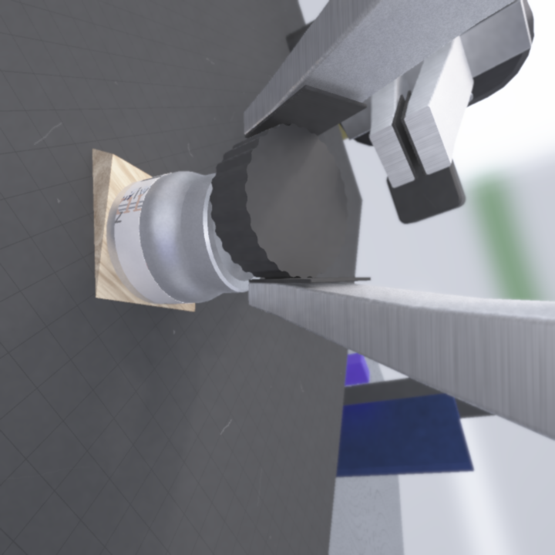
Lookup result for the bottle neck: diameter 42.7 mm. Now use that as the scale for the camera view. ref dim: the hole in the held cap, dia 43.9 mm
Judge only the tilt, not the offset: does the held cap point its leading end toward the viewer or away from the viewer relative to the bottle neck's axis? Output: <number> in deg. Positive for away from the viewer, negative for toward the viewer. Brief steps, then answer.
If it were straight, the held cap would be seen about 65° from end-on
It's seen about 44° from end-on
Its back end leans 65 - 44 = 21° toward the viewer, so its leading end points away from the viewer
Answer: +21
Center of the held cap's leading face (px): [268, 210]
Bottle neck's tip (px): [241, 232]
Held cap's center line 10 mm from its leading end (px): [289, 206]
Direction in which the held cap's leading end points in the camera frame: [-0.70, 0.01, 0.71]
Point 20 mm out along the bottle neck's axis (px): [293, 225]
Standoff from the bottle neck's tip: 10.5 mm
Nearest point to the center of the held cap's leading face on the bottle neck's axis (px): [268, 228]
